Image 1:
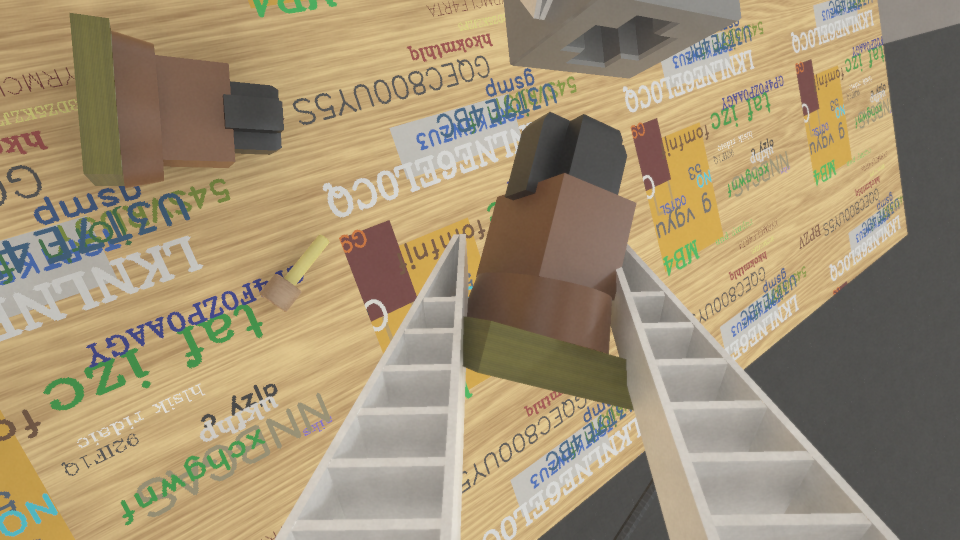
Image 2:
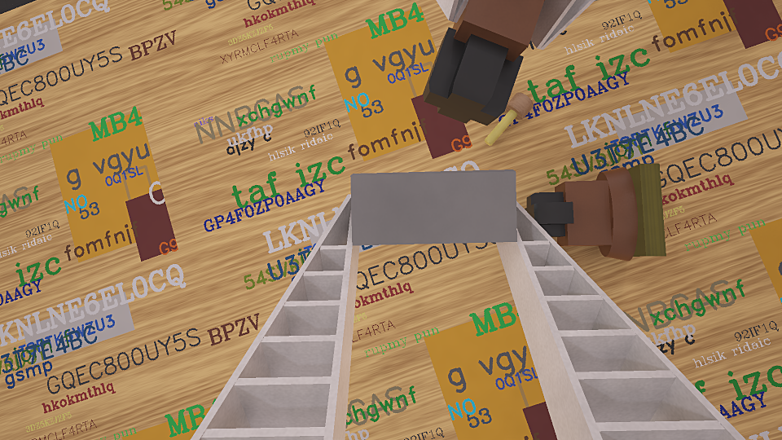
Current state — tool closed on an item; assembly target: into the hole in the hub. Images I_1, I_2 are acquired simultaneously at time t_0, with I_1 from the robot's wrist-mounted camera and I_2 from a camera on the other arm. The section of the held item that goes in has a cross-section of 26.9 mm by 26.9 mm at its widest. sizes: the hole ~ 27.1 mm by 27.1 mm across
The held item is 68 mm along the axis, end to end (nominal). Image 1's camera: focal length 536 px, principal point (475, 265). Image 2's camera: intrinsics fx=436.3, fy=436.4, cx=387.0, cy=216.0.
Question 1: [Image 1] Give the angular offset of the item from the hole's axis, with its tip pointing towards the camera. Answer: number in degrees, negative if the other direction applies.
-12

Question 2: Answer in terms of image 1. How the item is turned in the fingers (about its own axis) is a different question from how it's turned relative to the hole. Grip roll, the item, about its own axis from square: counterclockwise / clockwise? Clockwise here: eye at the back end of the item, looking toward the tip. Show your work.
Across its tip, its midline runs from (539, 117) to (611, 150)
Square in the fingers, that would run from (534, 124) to (619, 144)
So it's rolled about 25° clockwise
Answer: Clockwise

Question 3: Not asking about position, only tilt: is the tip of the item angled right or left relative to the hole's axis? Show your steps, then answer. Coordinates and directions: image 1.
Tip at (576, 134)
50 mm back along its center line: (532, 309)
If it were straight, that would be at (595, 314)
The difference has a component of 57.7 px left
At about 3.73 px/mm, that's 57.7 / 3.73 = 15.5 mm
Its back end leans asin(15.5 / 50) = 18° that way, so its tip points right
Answer: Right

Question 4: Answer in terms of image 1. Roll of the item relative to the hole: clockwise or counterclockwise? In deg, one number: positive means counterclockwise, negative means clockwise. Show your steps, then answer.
Across its tip, its midline runs from (539, 117) to (611, 150)
Matched to the hole, that would run from (541, 116) to (609, 150)
So it's rolled about 5° counterclockwise
Answer: 5

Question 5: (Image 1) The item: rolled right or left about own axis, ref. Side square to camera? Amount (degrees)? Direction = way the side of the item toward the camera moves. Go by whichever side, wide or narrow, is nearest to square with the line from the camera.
Right, 28°

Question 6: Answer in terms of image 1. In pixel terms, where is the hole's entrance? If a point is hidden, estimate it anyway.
(619, 44)

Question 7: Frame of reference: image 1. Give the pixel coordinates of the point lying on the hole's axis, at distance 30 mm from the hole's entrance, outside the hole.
(630, 151)

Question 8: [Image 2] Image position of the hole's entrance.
(427, 177)

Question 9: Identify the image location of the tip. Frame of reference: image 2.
(459, 109)

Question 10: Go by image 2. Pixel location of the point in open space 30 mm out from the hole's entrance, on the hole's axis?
(425, 85)

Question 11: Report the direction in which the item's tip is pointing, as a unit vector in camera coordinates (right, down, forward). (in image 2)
[-0.34, 0.94, -0.05]

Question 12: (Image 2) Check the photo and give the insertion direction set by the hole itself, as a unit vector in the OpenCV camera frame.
[0.02, 1.00, 0.01]

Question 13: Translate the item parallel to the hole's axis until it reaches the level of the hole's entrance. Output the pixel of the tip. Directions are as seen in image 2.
(461, 178)

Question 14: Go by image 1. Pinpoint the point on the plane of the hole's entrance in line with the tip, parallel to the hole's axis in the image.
(567, 51)
